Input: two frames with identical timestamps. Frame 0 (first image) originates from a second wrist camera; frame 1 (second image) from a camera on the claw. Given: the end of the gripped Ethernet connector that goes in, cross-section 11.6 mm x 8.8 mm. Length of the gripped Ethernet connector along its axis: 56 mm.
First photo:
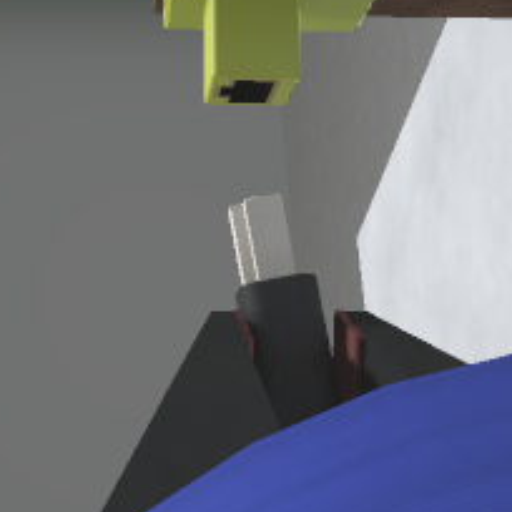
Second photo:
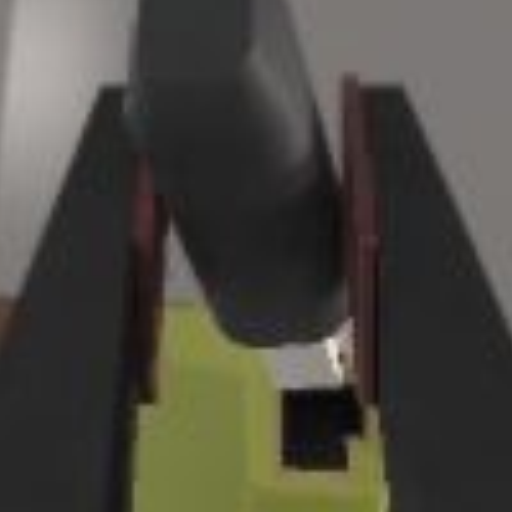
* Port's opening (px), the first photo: (251, 91)
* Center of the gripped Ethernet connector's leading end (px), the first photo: (258, 202)
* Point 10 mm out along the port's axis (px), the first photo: (251, 144)
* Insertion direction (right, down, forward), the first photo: [0.00, -0.99, 0.12]
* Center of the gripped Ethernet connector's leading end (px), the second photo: (305, 327)
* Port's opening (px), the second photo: (313, 409)
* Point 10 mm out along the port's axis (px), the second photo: (315, 371)
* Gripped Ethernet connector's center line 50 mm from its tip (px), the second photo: (210, 61)
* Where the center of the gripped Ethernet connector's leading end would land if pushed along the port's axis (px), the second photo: (303, 409)
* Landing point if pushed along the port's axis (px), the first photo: (257, 91)

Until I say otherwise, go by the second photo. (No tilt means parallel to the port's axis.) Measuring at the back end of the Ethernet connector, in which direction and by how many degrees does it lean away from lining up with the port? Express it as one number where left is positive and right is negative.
+10°

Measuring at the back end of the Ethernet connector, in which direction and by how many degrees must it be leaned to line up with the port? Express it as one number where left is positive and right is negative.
-10°
